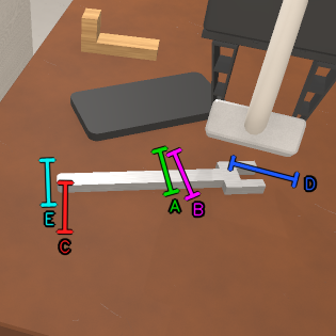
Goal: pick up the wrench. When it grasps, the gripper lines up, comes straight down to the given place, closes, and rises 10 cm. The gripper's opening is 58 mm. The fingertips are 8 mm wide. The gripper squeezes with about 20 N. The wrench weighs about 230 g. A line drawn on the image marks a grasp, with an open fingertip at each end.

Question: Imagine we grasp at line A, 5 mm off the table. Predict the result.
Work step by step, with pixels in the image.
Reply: Open fingertips: (159, 150) and (171, 192)
Way in: clear.
The fingers overlap it by 4 mm from their tips.
Width at the pads: 15 mm
Once gripped, the pads press on it head-on.
Weight: about 230 g
Center of mass: (168, 179), 1 mm horizontally from the middle of where it's gripped
The pads can hold that.
Answer: It's held firmly, and lifts cleanly.
